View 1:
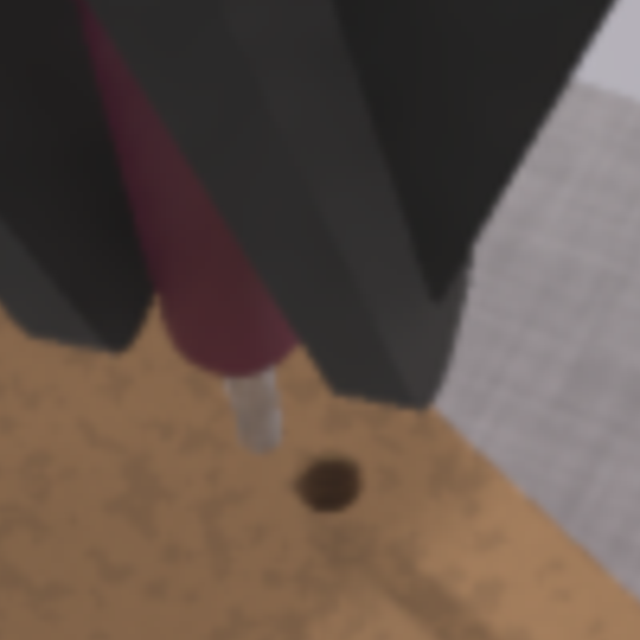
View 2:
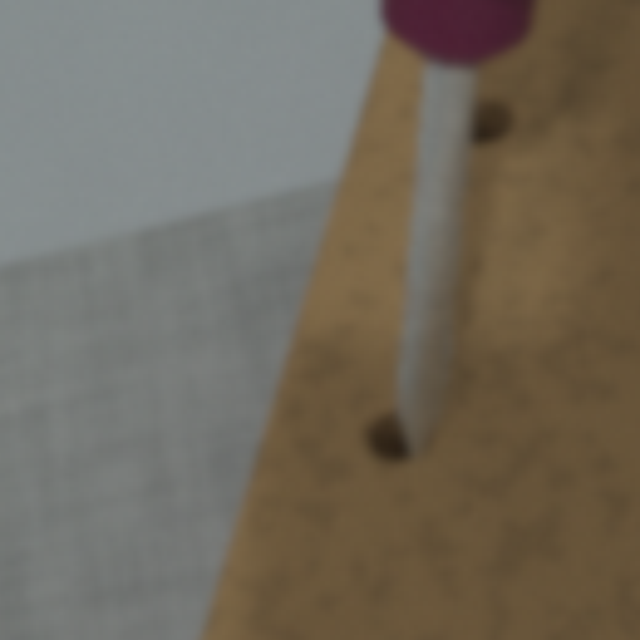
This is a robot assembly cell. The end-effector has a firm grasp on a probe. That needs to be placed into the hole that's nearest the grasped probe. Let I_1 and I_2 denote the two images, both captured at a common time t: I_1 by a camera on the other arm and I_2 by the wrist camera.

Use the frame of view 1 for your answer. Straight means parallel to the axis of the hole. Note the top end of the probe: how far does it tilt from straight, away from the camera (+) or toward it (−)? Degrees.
-18°
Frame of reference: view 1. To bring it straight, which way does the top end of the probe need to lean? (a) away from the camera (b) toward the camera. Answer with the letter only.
a
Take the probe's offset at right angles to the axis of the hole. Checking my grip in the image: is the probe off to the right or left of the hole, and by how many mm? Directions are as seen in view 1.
Left, 3.6 mm
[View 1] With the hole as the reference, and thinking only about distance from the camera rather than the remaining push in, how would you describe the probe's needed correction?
Closer to the camera
